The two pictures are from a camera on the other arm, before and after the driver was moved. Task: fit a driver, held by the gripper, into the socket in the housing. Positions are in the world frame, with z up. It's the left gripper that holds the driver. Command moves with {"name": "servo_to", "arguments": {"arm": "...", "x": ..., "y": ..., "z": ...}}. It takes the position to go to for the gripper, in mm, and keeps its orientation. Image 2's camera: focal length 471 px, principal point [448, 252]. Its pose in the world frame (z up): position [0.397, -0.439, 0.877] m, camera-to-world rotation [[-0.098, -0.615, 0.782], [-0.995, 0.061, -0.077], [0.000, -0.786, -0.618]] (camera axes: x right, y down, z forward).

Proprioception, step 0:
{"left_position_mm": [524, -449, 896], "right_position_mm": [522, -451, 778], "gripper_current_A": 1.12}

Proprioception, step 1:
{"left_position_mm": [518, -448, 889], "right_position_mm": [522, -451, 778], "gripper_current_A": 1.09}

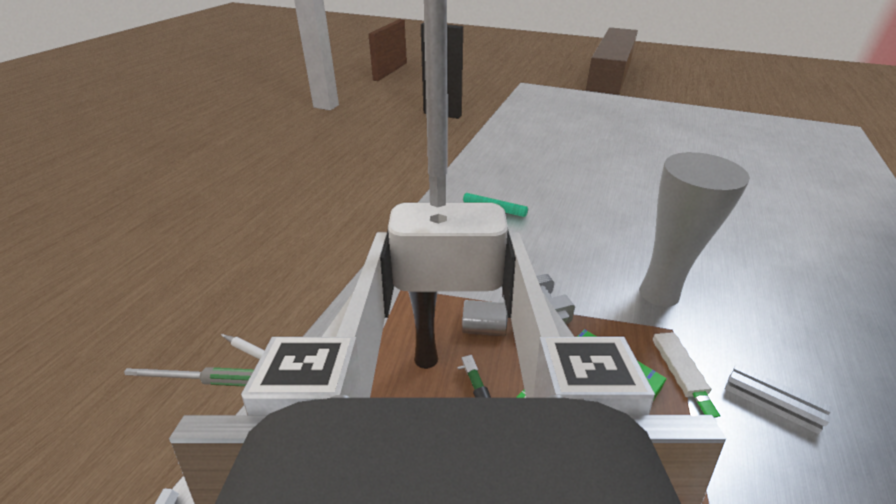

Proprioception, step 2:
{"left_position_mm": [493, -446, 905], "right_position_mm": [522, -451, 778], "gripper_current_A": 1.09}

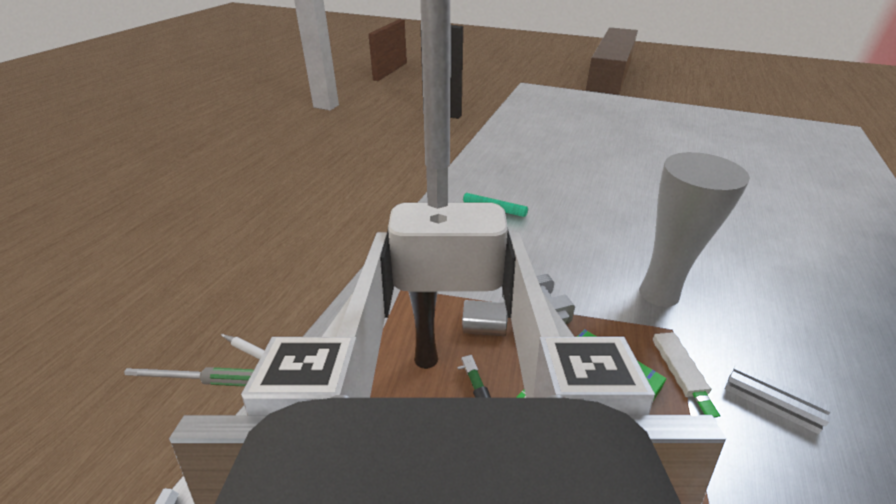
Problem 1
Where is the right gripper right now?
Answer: [522, -451, 778]
